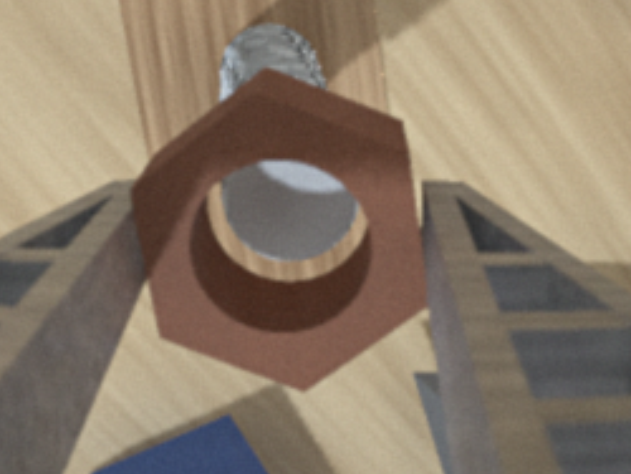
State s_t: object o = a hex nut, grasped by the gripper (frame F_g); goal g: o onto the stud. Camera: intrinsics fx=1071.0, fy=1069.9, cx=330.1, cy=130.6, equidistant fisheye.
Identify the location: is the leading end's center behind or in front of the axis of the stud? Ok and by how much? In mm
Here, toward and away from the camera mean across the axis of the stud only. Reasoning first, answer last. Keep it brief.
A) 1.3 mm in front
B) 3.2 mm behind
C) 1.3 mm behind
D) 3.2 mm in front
Leading end at (288,205), stud at (292,201)
Gap along the axis ≈ 8.7 mm
Pushed straight on, it lands at (283,175)
Its miss has a component of 26.6 px toward the viewer
Scale that way ≈ 8.33 px/mm
Offset = 26.6 / 8.33 = 3.2 mm
So: D

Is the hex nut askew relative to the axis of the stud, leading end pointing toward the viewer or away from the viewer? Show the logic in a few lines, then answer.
If it were straight, the hex nut would be seen about 23° from end-on
It's seen about 18° from end-on
Its tail end leans 23 - 18 = 5° toward the viewer, so its leading end points away from the viewer
So: away

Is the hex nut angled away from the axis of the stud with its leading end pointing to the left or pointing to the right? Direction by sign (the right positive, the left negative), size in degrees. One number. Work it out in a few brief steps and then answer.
Leading end at (288,205)
10 mm back along its center line: (282,236)
If it were straight, that would be at (295,245)
The difference has a component of 11.1 px to the left
At about 10.58 px/mm, that's 11.1 / 10.58 = 1.0 mm
Its tail end leans asin(1.0 / 10) = 6° that way, so its leading end points to the right
So: 6

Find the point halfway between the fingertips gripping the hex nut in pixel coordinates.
(287,218)

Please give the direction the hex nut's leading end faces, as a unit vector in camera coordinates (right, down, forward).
[0.02, -0.23, 0.97]

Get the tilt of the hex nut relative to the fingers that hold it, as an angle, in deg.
0°
